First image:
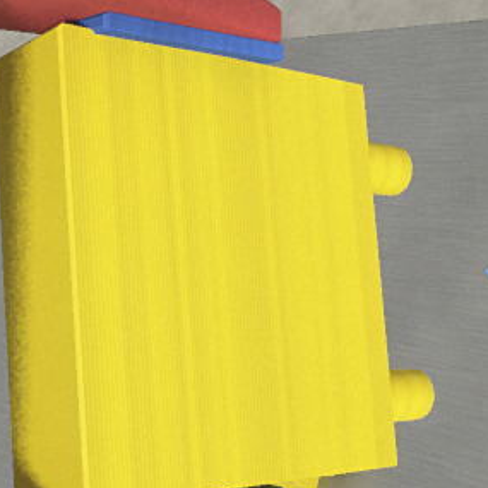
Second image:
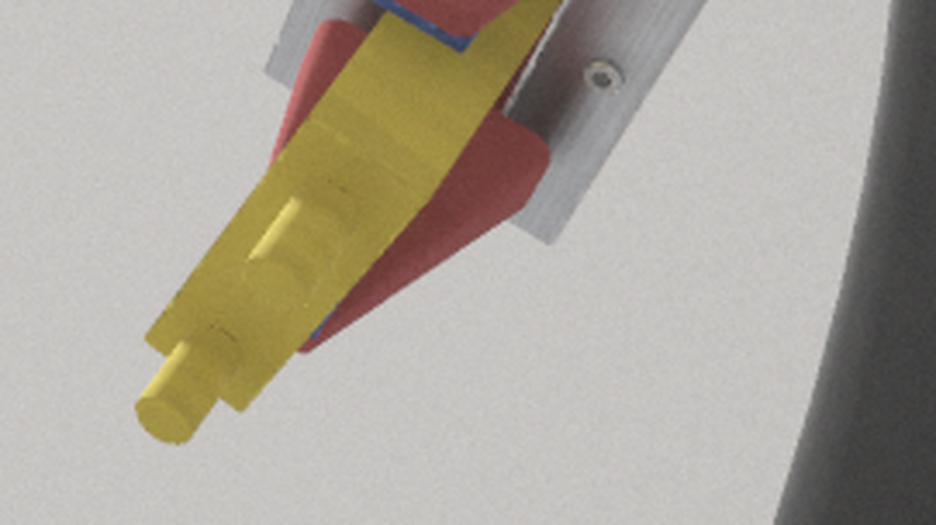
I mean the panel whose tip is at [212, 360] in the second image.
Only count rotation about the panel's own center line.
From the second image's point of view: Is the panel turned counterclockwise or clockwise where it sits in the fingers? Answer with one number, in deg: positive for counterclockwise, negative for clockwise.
-8
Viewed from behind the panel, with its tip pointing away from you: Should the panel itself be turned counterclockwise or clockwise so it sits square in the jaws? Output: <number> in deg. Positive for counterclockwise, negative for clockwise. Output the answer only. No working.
-8
